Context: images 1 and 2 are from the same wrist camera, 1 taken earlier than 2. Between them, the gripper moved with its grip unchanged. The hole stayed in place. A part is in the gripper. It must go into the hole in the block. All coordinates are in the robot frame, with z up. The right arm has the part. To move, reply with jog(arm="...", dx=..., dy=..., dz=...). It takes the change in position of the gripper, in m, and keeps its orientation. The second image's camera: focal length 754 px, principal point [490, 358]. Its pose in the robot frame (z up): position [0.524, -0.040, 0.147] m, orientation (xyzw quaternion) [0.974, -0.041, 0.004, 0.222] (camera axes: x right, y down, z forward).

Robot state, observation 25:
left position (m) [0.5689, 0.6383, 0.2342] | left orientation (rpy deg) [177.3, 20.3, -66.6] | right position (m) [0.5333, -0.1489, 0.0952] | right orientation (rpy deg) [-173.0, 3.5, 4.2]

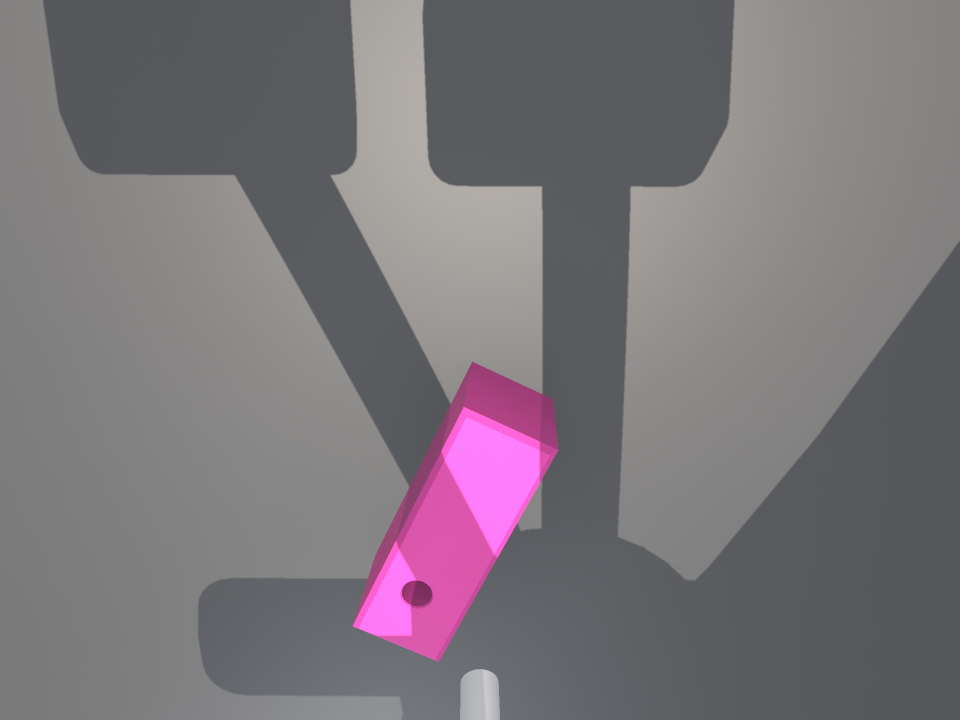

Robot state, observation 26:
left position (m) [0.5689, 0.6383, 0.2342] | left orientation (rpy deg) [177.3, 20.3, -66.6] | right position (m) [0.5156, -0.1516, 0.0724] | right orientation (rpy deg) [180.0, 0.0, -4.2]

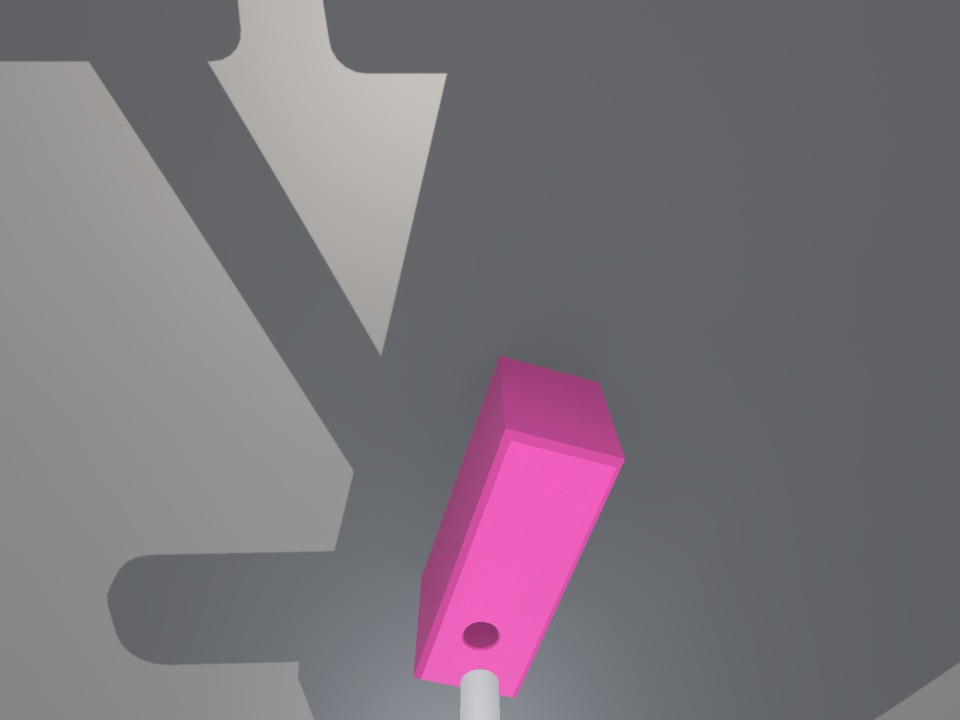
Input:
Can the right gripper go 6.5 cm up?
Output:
jog(arm="right", dx=0.0000, dy=0.0000, dz=0.0650)
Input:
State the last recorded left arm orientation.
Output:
[177.3, 20.3, -66.6]
